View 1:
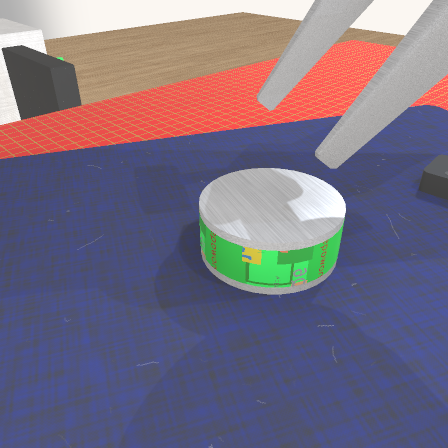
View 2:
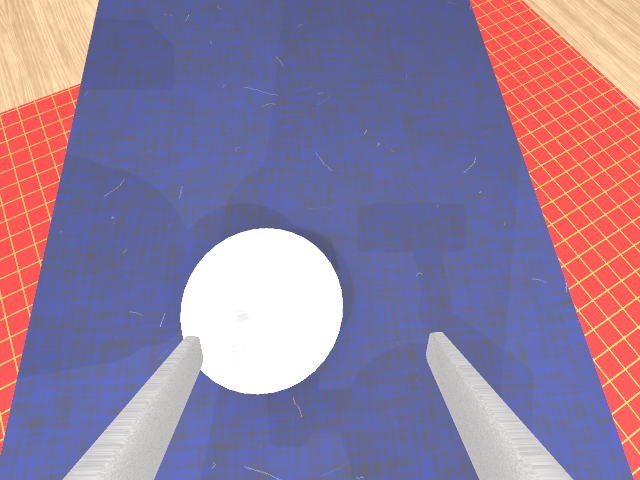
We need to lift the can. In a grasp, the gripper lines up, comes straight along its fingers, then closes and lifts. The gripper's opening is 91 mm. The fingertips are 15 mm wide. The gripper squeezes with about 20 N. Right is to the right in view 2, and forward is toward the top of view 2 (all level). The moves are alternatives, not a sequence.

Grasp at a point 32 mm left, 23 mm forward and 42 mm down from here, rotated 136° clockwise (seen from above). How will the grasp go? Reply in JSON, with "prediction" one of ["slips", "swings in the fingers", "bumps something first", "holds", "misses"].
{"prediction": "holds"}

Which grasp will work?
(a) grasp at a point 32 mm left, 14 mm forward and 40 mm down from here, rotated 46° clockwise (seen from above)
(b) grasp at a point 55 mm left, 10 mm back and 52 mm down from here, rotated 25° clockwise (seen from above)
(a)

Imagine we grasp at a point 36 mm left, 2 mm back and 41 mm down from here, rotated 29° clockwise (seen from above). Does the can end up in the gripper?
Yes

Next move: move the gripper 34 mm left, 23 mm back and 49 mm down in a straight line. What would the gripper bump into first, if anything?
Nothing
